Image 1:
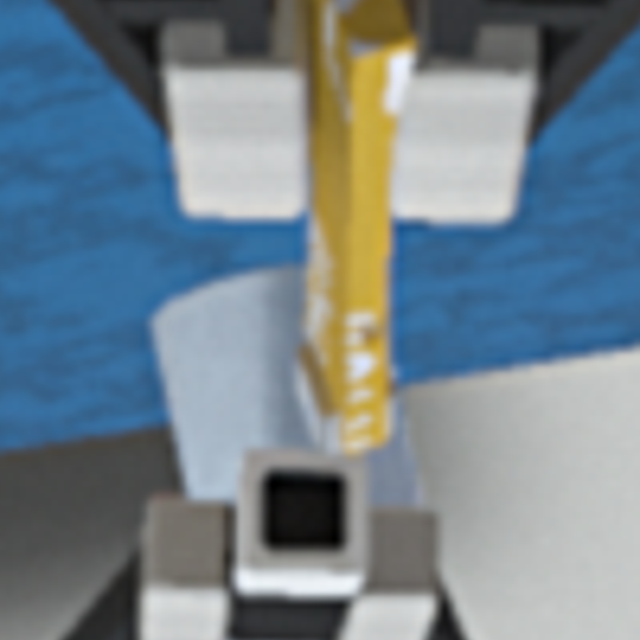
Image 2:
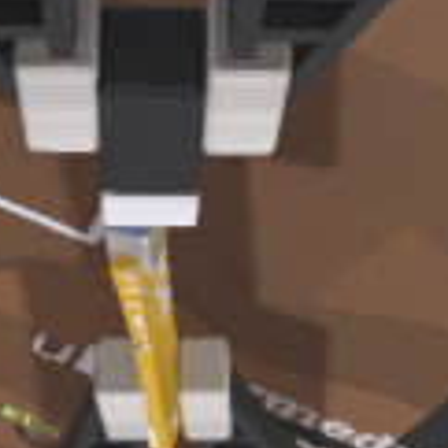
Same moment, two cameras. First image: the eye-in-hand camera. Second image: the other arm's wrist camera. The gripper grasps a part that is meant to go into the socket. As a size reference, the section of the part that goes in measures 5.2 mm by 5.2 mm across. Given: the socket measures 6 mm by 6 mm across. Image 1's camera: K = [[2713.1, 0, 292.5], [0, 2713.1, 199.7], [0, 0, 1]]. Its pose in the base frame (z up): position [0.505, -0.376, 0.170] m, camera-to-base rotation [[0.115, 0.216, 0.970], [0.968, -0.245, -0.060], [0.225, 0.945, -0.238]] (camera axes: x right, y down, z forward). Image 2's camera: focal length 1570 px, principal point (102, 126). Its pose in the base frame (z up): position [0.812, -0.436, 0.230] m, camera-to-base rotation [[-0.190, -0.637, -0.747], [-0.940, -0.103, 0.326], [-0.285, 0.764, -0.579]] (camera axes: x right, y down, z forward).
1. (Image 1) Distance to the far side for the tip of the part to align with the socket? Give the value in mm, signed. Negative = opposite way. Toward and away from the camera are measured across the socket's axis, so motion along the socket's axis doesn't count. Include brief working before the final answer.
Image 1: tip at (345, 410), socket at (304, 510)
Image 2: tip at (132, 213), socket at (150, 184)
Let g be the gap along the axis, d the offset away from image 1's camera, and s the offset to the right in image 1
s ≈ 0.9 mm
In image 1 it looks 7.1 mm out along the axis: 0.27 g + 0.96 d - 0.01 s = 7.1
In image 2 it looks 3.1 mm out along the axis: 0.48 g - 0.85 d + 0.21 s = 3.1
Solving: g = 12.8 mm, d = 3.8 mm
So: -3.8
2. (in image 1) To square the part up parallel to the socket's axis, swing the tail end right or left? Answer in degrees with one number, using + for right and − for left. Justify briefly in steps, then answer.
Tip at (345, 410)
50 mm back along its center line: (350, 98)
If it were straight, that would be at (432, 106)
The difference has a component of 80.6 px left
At about 20.27 px/mm, that's 80.6 / 20.27 = 4.0 mm
Its tail end leans asin(4.0 / 50) = 5° that way, so its tip points right
So: 5
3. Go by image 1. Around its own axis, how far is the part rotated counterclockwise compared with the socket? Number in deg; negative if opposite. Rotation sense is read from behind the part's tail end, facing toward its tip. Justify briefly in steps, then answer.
Across its tip, its midline runs from (308, 422) to (383, 398)
Matched to the socket, that would run from (306, 409) to (385, 411)
So it's rolled about 19° counterclockwise
So: 19
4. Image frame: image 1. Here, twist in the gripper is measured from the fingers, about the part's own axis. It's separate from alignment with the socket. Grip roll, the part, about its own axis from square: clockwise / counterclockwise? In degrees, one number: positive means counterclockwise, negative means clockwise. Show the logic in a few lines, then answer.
Across its tip, its midline runs from (308, 422) to (383, 398)
Square in the fingers, that would run from (306, 409) to (385, 411)
So it's rolled about 19° counterclockwise
So: 19
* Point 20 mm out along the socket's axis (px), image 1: (326, 427)
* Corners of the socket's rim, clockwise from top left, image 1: (262, 468), (347, 471), (345, 554), (260, 550)
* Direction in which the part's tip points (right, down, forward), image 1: [0.01, 0.38, 0.93]
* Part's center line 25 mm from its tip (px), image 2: (150, 310)
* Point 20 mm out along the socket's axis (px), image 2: (148, 273)
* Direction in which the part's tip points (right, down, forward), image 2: [-0.10, -0.50, -0.86]
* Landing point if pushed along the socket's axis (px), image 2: (132, 152)
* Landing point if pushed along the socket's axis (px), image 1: (330, 464)
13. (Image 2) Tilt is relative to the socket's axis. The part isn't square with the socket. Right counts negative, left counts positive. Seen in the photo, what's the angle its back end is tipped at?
-5°
